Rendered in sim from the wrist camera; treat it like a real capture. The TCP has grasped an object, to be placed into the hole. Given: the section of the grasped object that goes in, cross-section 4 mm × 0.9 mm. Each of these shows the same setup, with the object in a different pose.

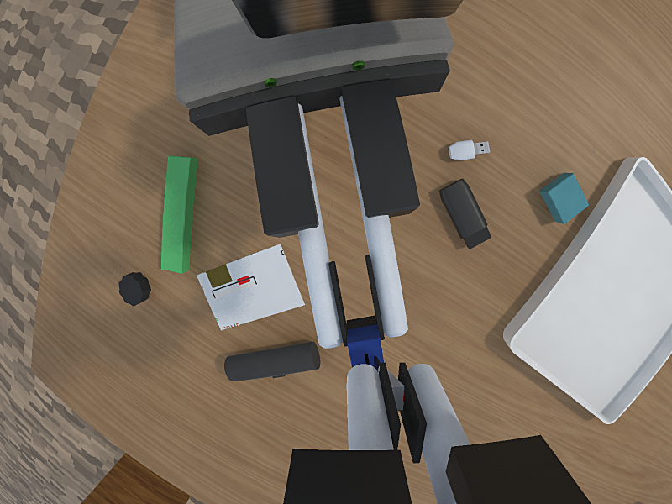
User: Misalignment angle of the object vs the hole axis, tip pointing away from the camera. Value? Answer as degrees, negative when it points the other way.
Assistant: 9
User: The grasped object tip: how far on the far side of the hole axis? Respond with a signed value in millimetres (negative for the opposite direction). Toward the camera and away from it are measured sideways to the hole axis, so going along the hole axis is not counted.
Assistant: 1
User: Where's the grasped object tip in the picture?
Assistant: (374, 360)
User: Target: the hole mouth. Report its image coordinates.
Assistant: (366, 358)

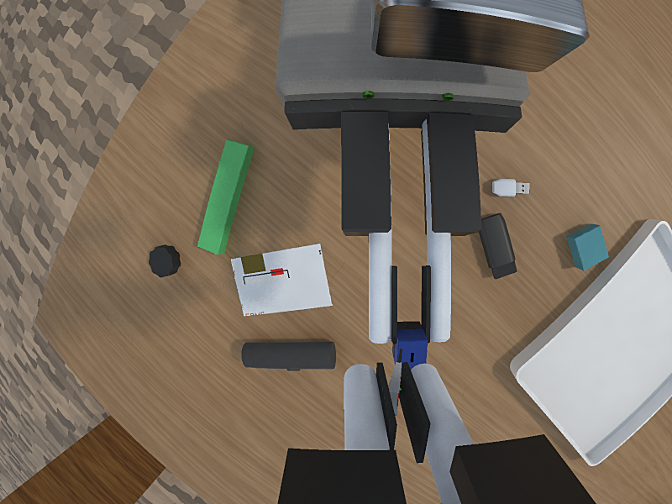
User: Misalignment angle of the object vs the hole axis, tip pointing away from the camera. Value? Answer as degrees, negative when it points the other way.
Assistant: 4
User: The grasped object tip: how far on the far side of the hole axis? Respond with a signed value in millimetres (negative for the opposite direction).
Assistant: -9
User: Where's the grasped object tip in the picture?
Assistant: (400, 353)
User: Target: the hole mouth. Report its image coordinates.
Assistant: (412, 357)

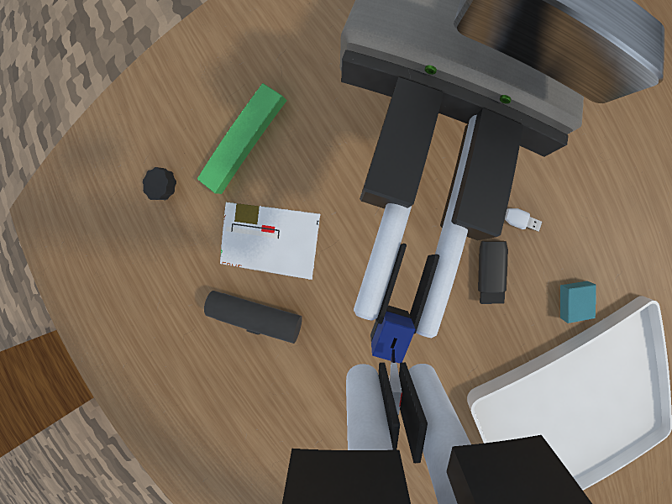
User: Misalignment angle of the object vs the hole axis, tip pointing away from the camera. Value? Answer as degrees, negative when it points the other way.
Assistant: 2
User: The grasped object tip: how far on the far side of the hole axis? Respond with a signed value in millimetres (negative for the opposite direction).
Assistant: 2
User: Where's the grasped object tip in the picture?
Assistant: (392, 353)
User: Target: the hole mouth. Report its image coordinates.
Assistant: (393, 343)

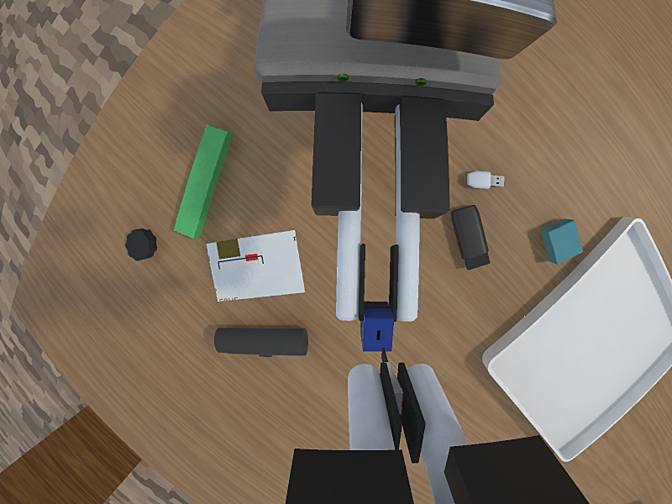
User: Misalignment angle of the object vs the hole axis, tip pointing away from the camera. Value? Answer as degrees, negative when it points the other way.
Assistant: 0
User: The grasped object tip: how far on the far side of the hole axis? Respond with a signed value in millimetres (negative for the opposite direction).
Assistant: 0
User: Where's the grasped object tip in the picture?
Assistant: (382, 352)
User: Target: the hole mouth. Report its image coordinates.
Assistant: (378, 335)

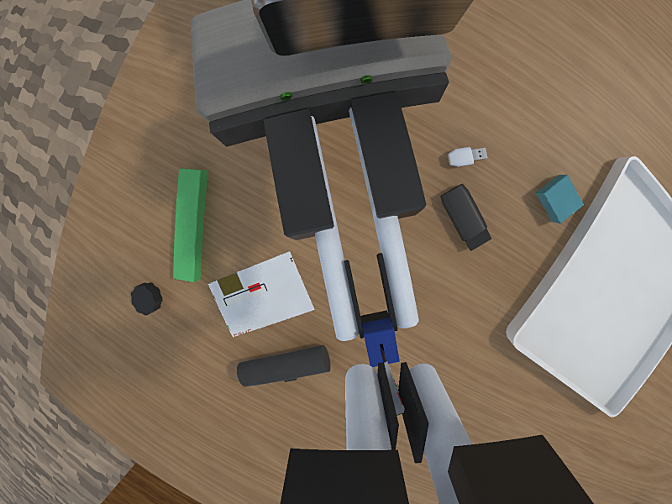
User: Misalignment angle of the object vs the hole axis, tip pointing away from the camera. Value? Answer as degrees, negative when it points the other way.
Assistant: 0
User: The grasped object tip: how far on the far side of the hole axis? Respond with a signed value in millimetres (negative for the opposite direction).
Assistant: -4
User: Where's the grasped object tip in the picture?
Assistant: (382, 352)
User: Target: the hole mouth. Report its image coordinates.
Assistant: (382, 348)

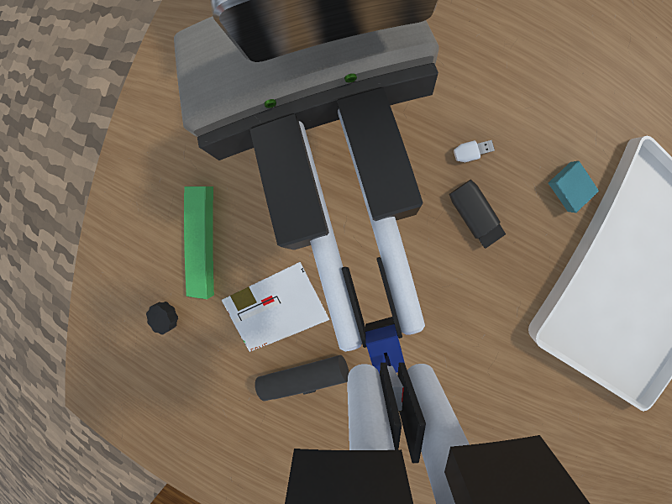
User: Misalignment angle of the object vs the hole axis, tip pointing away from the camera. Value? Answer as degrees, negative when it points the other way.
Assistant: 7
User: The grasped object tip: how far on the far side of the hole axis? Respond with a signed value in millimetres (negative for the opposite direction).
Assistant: 0
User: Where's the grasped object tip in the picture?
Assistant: (386, 360)
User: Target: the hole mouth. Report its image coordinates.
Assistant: (386, 357)
